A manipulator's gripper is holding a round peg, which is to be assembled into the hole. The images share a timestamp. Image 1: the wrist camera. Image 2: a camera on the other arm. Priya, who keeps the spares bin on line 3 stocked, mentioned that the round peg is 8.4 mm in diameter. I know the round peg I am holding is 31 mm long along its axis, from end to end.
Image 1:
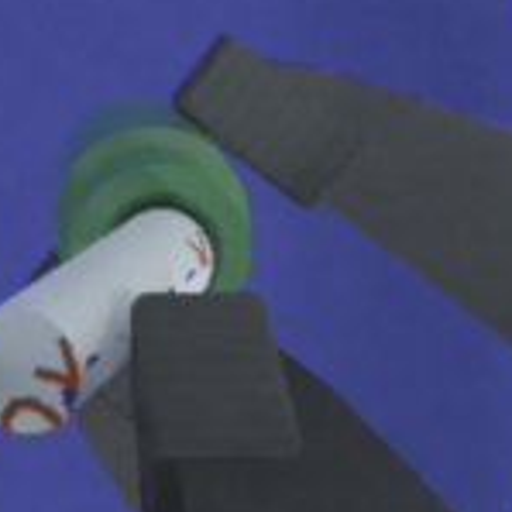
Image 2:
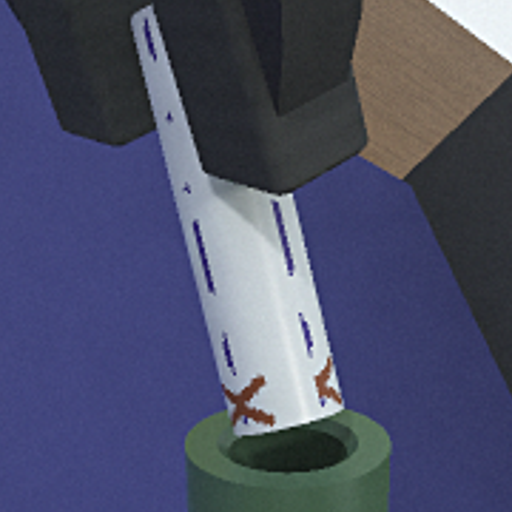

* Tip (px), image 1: (164, 258)
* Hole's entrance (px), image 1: (160, 252)
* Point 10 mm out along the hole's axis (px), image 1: (170, 283)
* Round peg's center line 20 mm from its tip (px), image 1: (79, 323)
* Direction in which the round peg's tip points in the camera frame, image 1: [0.37, -0.09, 0.92]
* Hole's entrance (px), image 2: (287, 441)
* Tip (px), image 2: (289, 421)
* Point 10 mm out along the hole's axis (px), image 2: (287, 315)
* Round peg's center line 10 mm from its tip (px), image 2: (256, 290)
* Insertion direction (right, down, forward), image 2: [0.00, 0.92, 0.40]
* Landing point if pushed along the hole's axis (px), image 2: (289, 442)
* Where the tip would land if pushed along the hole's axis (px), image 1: (162, 253)
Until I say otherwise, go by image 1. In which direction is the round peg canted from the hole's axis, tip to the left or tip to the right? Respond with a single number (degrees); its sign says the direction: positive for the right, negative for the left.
22
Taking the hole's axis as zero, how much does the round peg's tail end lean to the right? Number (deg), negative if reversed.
-22
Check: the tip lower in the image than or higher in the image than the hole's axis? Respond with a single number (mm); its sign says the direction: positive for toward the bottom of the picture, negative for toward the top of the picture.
0.0
